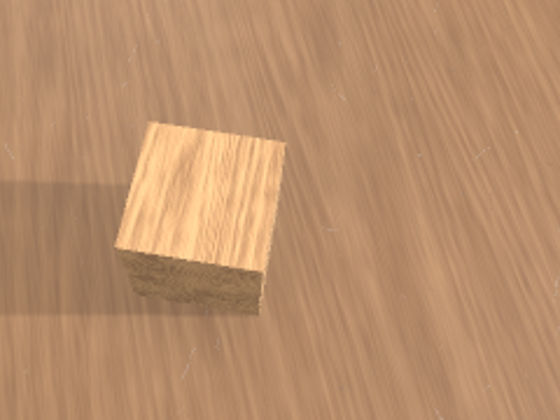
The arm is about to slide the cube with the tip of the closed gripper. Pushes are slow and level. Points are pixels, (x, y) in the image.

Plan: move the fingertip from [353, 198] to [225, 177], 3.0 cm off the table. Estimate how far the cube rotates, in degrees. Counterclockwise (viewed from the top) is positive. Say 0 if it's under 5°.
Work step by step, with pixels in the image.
In the image, it goes mostly left.
The center of mass is at [206, 223].
The push's line passes above the center of mass.
Pushing left, above the center of mass, turns it counterclockwise.
Answer: 37
